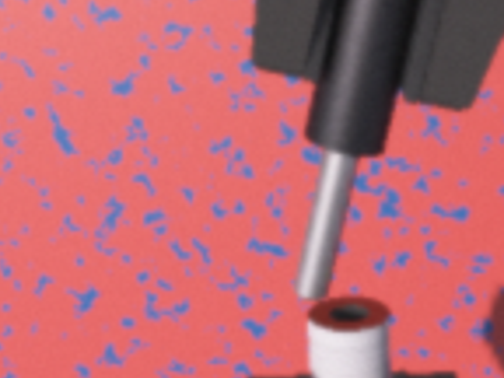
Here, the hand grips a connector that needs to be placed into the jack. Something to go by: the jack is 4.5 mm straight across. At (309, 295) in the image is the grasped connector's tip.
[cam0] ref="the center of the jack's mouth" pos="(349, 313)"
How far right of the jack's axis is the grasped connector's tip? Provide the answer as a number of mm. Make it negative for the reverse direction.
-4.2
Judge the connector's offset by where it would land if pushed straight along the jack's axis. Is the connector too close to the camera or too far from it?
Too far
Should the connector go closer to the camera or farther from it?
Closer
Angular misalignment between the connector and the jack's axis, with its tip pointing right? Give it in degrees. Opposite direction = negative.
-14
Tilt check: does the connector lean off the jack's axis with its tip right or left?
left
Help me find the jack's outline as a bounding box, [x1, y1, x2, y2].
[328, 305, 369, 322]
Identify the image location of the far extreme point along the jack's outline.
(348, 305)
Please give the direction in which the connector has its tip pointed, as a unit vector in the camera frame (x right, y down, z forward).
[-0.23, 0.88, 0.42]
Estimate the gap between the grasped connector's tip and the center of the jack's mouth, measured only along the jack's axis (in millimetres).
1.5
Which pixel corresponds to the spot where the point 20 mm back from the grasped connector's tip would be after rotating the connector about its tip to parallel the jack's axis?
(301, 119)
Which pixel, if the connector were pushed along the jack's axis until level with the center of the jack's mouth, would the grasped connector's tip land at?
(310, 307)
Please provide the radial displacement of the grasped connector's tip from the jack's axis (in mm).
4.6
